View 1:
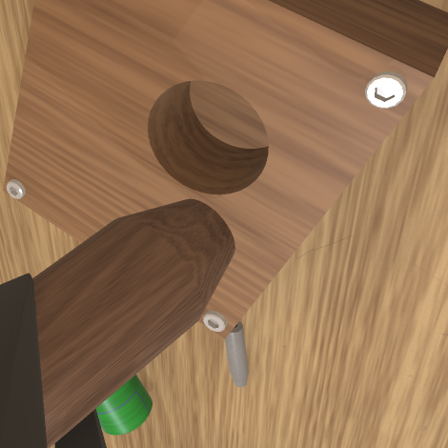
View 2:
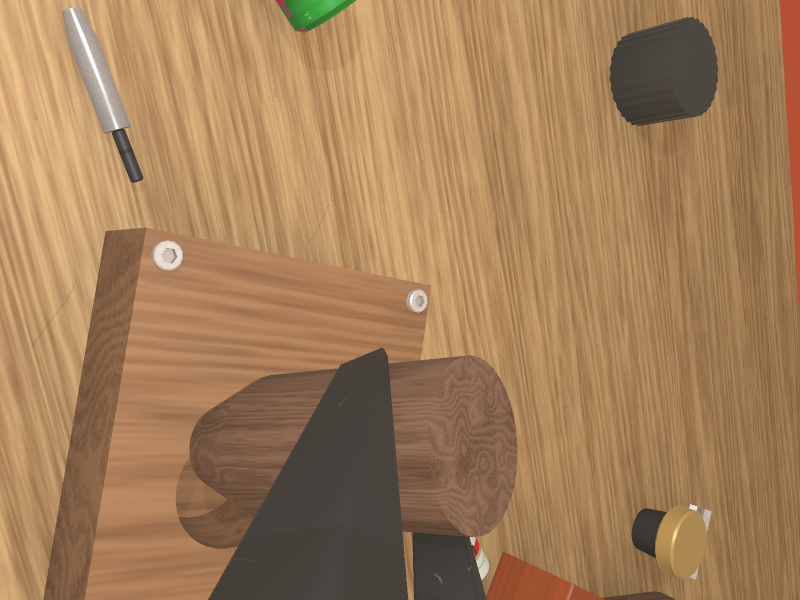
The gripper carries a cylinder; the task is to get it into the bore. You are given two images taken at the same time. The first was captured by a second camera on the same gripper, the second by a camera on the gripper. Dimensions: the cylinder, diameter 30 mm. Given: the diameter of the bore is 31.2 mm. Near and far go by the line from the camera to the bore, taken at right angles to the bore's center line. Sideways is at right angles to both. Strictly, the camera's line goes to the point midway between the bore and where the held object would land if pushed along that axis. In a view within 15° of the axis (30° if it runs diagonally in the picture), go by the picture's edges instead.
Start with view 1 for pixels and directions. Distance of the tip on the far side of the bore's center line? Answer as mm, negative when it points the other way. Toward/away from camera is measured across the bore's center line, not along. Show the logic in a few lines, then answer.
View 1: tip at (205, 230), bore at (204, 140)
View 2: tip at (222, 446), bore at (236, 486)
Let g be the gap along the axis, d the offset away from view 1's camera, and s the offset to the right in view 1
s ≈ 13.9 mm
In view 1 it looks 15.9 mm out along the axis: 0.6 g + 0.8 d - 0.06 s = 15.9
In view 2 it looks -7.5 mm out along the axis: 0.51 g - 0.29 d - 0.81 s = -7.5
Solving: g = 13.5 mm, d = 10.8 mm
Answer: 10.8
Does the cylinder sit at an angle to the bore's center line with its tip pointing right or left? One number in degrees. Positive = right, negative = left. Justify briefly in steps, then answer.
Tip at (205, 230)
30 mm back along its center line: (114, 301)
If it were straight, that would be at (146, 308)
The difference has a component of 28.1 px left
At about 4.66 px/mm, that's 28.1 / 4.66 = 6.0 mm
Its tail end leans asin(6.0 / 30) = 12° that way, so its tip points right
Answer: 12
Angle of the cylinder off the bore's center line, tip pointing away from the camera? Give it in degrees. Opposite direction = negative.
-15
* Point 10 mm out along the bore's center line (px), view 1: (186, 159)
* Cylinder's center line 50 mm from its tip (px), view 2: (399, 444)
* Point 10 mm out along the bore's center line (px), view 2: (254, 497)
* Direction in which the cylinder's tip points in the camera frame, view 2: [-0.80, 0.14, 0.58]
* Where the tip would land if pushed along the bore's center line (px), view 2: (199, 434)
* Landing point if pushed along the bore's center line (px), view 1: (226, 201)
